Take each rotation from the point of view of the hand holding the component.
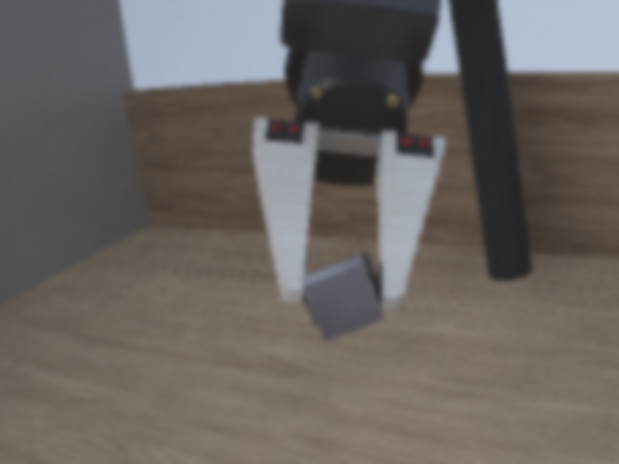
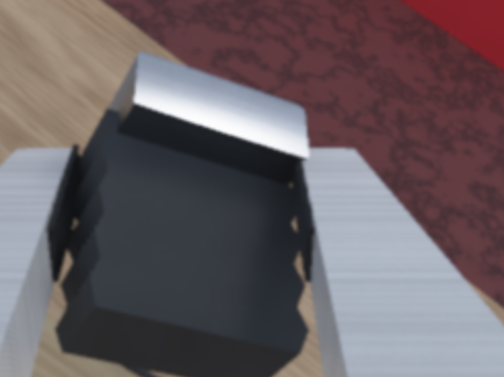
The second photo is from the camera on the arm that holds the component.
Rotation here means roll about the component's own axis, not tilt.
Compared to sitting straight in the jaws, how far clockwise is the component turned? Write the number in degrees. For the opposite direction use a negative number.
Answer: +25.7
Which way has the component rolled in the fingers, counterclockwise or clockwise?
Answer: Clockwise
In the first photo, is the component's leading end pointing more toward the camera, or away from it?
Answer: Toward
